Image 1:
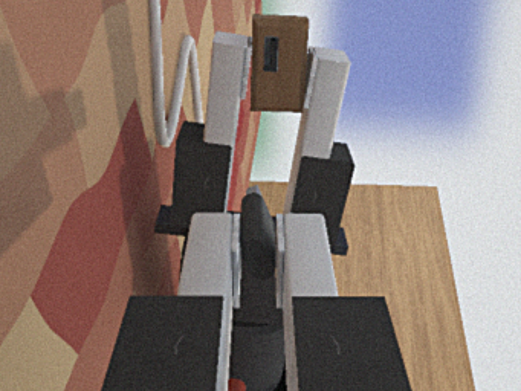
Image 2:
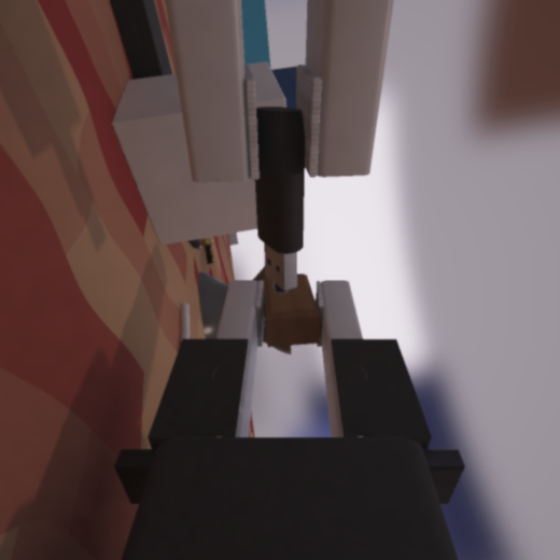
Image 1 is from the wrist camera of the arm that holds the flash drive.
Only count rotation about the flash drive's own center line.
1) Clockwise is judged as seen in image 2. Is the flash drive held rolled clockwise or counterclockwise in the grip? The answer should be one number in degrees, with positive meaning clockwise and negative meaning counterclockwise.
-22.3

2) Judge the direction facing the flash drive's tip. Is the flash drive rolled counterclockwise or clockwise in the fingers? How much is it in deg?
Clockwise, 22.3°
